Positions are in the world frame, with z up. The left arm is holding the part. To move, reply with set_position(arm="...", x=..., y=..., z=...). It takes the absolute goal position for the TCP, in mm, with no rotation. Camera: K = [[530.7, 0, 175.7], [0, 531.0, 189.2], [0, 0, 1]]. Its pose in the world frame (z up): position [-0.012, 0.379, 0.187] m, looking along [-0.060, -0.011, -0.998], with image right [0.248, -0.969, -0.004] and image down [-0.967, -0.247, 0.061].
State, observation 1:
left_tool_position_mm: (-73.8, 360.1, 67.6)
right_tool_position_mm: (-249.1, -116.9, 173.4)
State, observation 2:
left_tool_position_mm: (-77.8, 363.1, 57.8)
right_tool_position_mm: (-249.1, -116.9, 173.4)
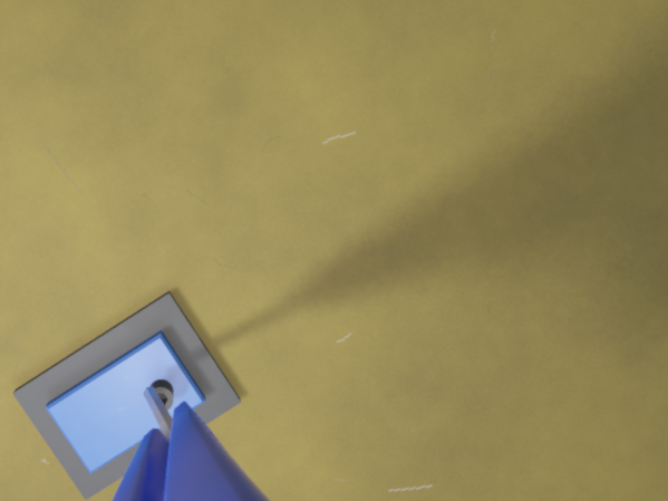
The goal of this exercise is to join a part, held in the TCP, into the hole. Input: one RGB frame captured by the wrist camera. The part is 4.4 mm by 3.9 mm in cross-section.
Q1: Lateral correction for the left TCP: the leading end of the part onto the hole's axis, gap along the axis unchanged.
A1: set_position(arm="left", x=-80.2, y=358.9, z=57.8)
